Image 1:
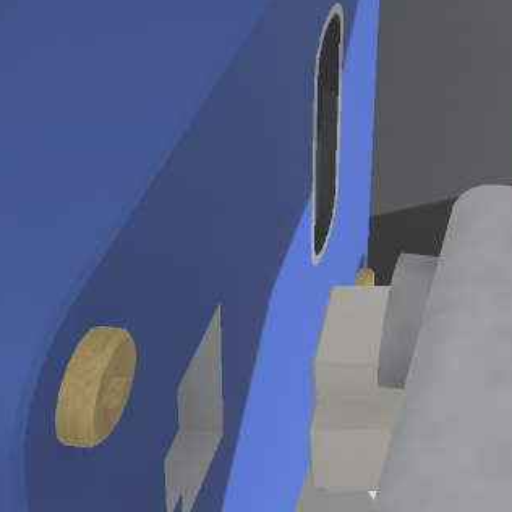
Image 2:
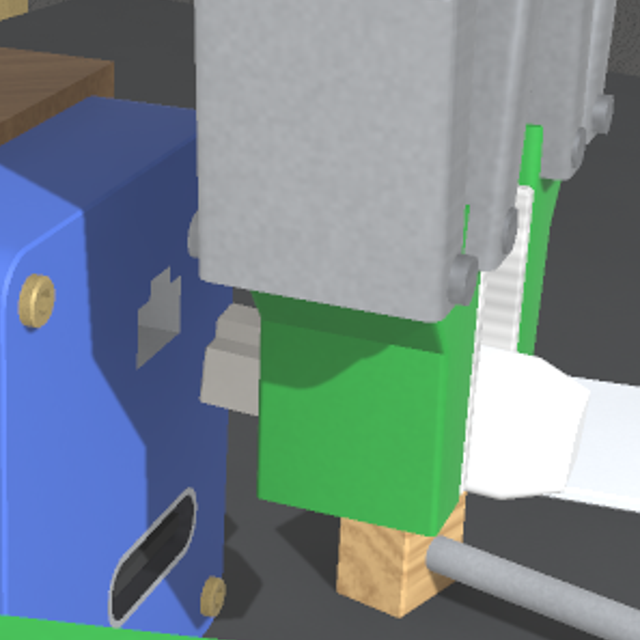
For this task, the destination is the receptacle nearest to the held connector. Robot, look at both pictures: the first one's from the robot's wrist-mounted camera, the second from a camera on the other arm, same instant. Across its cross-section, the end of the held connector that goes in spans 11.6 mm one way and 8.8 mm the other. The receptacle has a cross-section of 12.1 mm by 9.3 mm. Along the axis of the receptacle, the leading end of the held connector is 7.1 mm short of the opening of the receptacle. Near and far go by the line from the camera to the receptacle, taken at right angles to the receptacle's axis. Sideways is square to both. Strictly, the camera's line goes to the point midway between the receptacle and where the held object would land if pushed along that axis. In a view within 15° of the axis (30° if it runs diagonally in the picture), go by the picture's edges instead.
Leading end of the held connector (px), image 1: (324, 387)
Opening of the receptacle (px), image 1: (201, 413)
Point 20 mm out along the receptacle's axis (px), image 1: (510, 446)
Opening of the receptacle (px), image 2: (159, 321)
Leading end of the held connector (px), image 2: (218, 355)
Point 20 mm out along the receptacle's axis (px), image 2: (328, 352)
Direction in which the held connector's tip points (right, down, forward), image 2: [-0.93, -0.22, 0.29]
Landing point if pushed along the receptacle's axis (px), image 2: (159, 344)
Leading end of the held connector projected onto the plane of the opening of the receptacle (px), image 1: (217, 376)

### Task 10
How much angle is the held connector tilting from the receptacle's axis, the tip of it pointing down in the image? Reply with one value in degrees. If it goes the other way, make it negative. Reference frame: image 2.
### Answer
-3

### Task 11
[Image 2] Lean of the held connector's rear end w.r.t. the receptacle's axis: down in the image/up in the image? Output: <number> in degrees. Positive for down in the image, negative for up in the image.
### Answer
3

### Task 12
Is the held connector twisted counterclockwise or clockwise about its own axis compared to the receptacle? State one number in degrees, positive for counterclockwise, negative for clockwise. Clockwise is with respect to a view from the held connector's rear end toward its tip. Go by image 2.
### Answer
0

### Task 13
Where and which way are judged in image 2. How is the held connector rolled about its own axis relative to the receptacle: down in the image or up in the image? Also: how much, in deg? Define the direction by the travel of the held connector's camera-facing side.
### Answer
0 degrees

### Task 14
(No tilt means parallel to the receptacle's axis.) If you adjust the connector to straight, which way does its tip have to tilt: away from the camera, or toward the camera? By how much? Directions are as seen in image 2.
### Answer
Away from the camera, 5 degrees

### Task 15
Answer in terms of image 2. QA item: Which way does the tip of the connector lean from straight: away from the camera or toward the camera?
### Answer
The tip leans 5° toward the camera.

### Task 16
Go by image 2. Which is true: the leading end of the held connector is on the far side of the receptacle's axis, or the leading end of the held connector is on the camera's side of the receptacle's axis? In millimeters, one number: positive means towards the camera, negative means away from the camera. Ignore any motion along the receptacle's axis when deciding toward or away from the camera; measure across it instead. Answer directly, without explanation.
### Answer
-1.3

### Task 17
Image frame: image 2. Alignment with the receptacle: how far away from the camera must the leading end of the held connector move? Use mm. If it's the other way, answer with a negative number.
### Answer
-1.3

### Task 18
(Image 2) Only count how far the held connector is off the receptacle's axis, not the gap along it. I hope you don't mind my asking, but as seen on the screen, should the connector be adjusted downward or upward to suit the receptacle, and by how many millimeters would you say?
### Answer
Upward, 2.5 mm

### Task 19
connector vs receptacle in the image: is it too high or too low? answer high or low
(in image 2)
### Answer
low

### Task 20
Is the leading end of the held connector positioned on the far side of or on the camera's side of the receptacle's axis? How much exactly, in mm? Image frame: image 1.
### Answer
1.7 mm to the far side

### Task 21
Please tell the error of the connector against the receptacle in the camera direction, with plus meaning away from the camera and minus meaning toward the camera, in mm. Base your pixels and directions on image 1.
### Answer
+1.7 mm

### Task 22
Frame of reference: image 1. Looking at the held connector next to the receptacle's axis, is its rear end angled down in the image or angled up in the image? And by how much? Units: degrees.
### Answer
6 degrees up

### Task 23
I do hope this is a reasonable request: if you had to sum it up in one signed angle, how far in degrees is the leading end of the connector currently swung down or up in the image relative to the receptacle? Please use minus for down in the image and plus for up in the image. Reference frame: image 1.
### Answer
-6°
